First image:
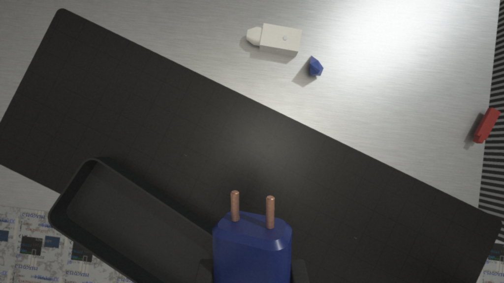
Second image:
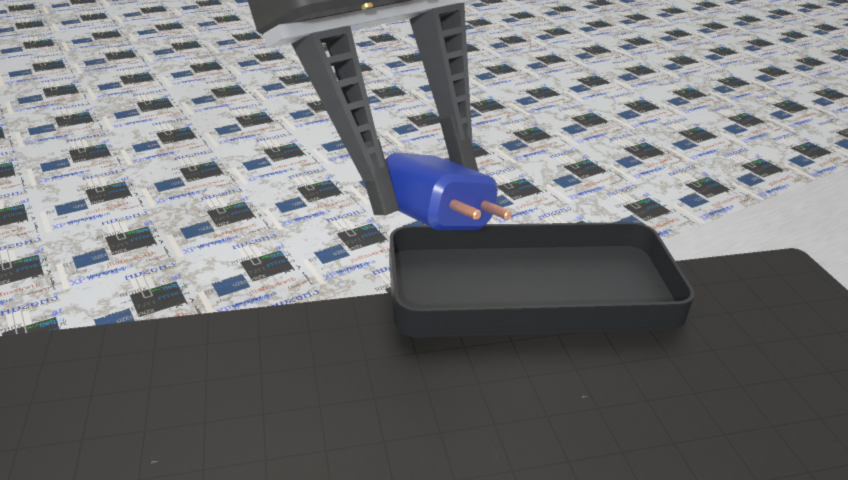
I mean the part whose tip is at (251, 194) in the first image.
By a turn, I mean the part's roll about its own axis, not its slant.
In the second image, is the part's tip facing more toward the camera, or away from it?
Toward

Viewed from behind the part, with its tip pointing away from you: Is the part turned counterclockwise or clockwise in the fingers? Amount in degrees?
Counterclockwise, 20°
